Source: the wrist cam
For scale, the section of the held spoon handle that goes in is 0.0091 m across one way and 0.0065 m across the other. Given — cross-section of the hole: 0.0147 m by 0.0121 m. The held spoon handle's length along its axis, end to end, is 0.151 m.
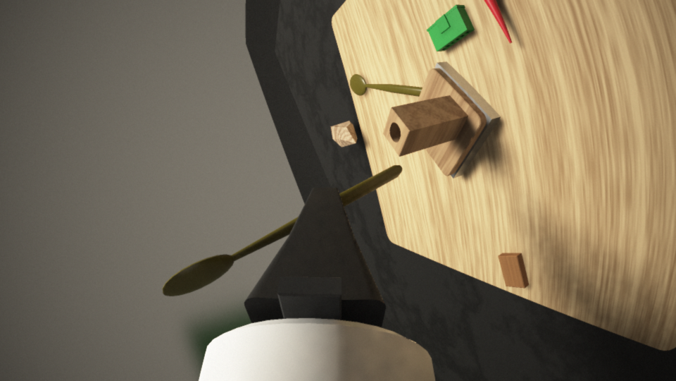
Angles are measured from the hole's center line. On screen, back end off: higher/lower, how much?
Lower, 8°
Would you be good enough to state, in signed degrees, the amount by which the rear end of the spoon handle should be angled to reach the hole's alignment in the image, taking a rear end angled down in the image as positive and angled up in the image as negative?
-8°
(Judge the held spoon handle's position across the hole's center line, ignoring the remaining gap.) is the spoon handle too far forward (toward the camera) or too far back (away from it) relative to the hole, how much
too far forward, 13 mm
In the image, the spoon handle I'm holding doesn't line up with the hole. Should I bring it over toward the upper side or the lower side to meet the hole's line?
upper
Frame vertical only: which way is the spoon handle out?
Toward the bottom
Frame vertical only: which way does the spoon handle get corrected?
Toward the top
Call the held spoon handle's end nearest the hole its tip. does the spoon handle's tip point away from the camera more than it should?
yes
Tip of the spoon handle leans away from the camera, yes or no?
Yes
